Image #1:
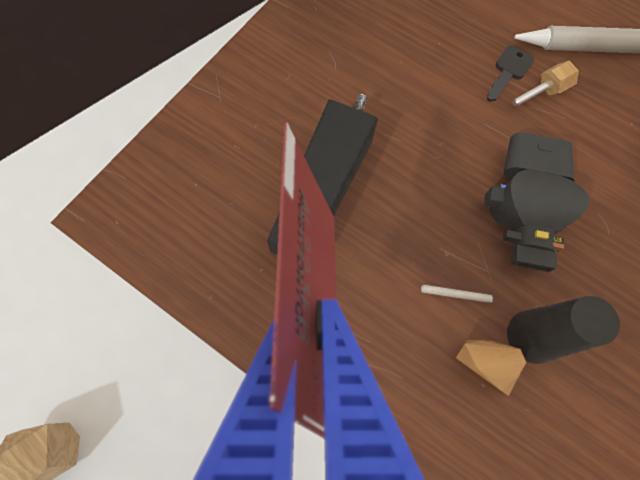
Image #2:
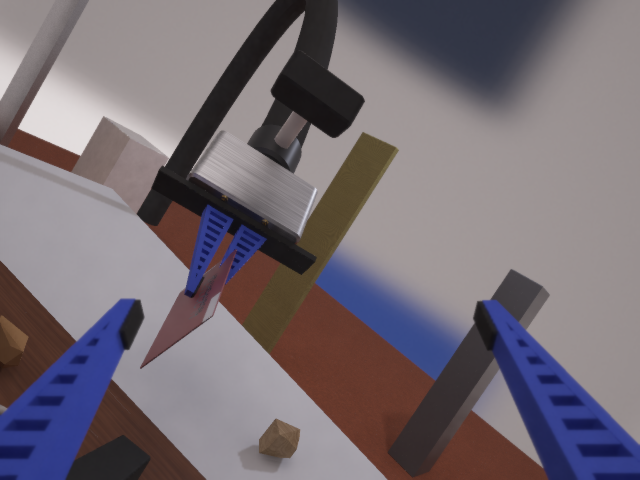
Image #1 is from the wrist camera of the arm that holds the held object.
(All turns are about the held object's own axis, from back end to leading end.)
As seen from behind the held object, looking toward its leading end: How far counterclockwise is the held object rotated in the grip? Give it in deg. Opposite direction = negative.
+18
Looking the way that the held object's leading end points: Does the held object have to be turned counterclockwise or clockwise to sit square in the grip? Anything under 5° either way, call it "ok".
Clockwise
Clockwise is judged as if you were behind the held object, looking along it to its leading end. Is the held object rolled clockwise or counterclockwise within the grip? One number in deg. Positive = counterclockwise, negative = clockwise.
+18
